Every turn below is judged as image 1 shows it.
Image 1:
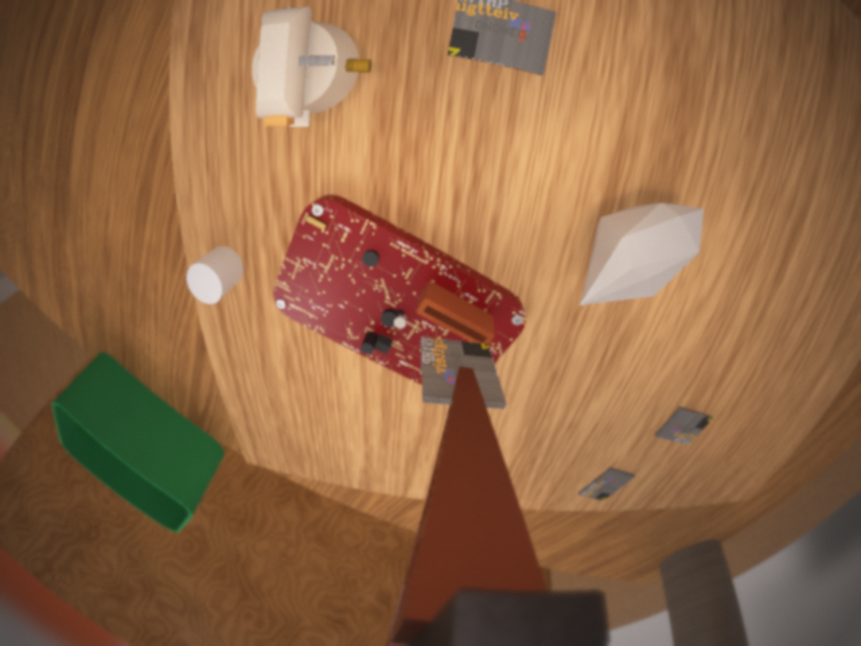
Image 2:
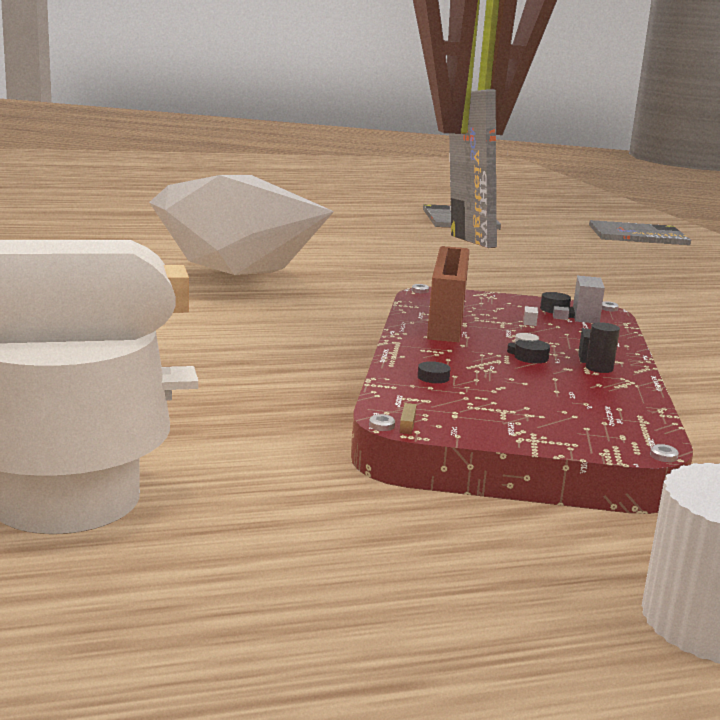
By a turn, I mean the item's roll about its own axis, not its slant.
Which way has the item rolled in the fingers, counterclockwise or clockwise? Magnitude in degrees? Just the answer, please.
0°
